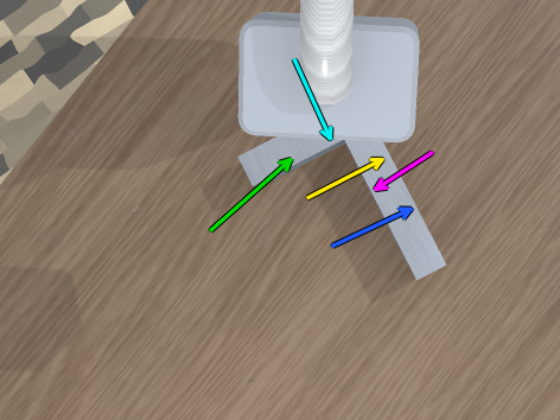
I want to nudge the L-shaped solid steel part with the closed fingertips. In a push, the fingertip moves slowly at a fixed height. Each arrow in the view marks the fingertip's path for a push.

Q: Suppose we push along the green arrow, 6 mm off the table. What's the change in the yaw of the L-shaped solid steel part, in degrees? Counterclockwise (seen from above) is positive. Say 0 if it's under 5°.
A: -21
